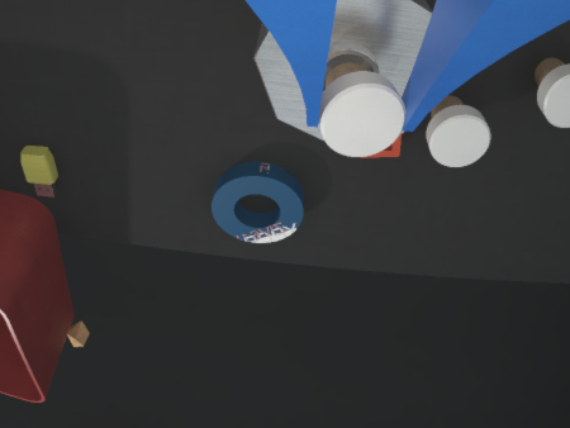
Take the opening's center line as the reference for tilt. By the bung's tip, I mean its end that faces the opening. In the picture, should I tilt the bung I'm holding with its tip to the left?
No
